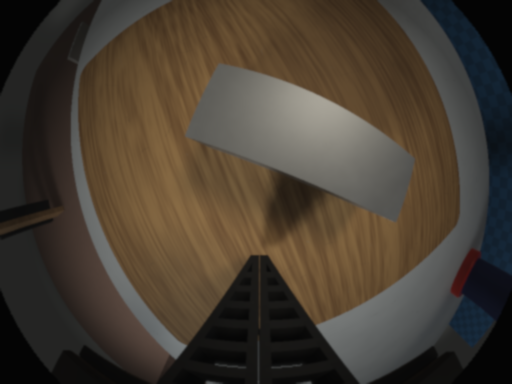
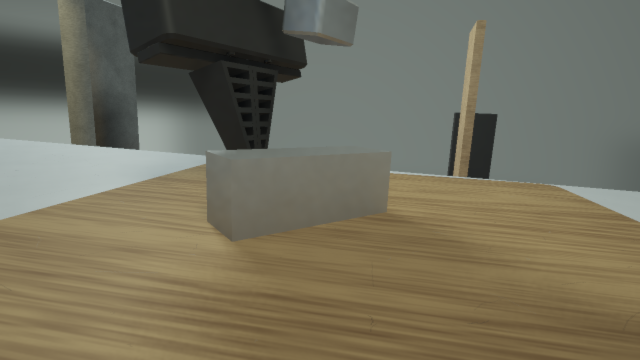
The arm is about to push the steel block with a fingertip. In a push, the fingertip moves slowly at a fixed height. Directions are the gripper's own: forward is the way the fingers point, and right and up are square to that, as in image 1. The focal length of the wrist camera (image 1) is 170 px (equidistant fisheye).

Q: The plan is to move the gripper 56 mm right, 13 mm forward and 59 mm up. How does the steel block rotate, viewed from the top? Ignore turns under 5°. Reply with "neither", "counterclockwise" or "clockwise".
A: counterclockwise

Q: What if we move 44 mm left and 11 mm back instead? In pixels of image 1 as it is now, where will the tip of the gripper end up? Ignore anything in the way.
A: (177, 273)
